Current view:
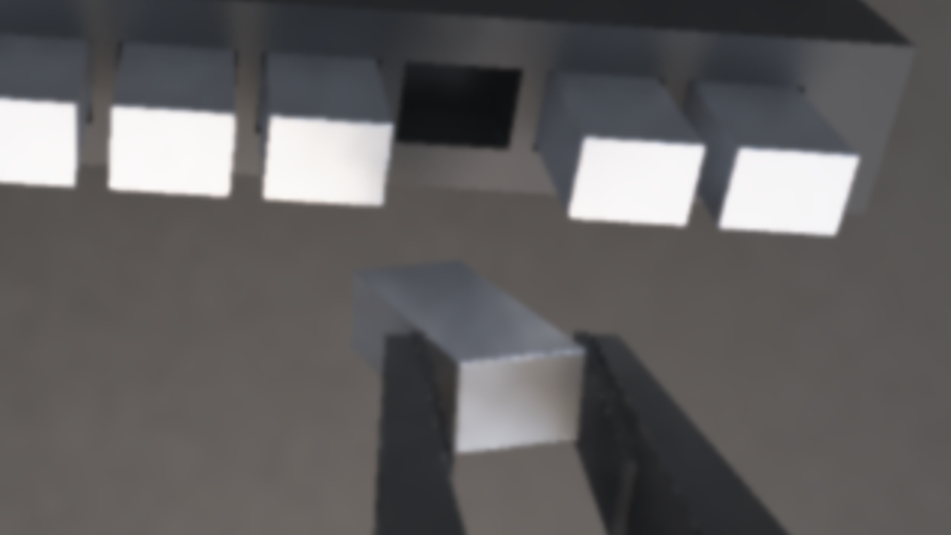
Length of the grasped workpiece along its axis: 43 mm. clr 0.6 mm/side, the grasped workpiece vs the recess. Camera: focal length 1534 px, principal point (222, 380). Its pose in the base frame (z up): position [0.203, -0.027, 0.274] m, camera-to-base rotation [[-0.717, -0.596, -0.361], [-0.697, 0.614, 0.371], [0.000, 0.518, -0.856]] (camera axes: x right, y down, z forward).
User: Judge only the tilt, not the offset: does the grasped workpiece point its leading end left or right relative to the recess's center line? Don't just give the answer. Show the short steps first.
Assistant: Leading end at (404, 303)
30 mm back along its center line: (481, 368)
If it were straight, that would be at (426, 406)
The difference has a component of 62.7 px right
At about 7.3 px/mm, that's 62.7 / 7.3 = 8.6 mm
Its back end leans asin(8.6 / 30) = 17° that way, so its leading end points left
Final answer: left

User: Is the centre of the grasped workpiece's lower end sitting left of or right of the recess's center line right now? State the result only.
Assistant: left

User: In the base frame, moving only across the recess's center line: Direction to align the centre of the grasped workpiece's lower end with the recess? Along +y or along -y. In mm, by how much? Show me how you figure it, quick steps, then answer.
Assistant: Move right ≈ 16.2 mm, along [-0.47, -0.88, 0.00]
Move farther from the camera ≈ -19.8 mm, along [-0.88, 0.47, 0.00]
y: 16.2 × -0.88 + -19.8 × 0.47 = -23.6 mm
Final answer: -y, 23.6 mm

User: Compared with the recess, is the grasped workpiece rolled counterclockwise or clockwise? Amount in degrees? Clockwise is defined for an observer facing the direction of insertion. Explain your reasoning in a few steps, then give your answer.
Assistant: Across its leading end, its midline runs from (404, 341) to (405, 265)
Matched to the recess, that would run from (401, 341) to (408, 264)
So it's rolled about 4° counterclockwise
Final answer: counterclockwise, 4 deg

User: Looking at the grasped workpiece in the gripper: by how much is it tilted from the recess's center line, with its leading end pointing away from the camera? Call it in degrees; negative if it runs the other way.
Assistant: 5

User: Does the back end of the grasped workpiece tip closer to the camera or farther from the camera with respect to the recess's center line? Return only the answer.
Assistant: closer

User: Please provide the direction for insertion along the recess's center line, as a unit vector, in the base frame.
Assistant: [0.00, 0.00, -1.00]

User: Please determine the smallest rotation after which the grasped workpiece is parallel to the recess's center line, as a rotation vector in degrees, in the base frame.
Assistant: [-17, 3, 0]

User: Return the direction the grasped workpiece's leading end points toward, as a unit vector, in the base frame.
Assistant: [0.05, 0.30, -0.95]

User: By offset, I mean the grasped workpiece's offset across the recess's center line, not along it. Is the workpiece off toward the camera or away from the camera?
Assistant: away from the camera

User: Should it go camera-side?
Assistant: Yes.
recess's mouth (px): (458, 106)
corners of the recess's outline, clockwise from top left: (405, 61), (523, 69), (509, 150), (394, 142)
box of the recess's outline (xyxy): [394, 61, 523, 150]
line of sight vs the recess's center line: 23 deg
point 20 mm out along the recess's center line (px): (475, 155)
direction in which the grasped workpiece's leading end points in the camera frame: [-0.24, -0.34, 0.91]
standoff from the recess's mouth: 22.1 mm
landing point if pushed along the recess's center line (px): (391, 241)
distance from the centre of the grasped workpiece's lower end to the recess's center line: 25.6 mm
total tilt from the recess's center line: 17 deg
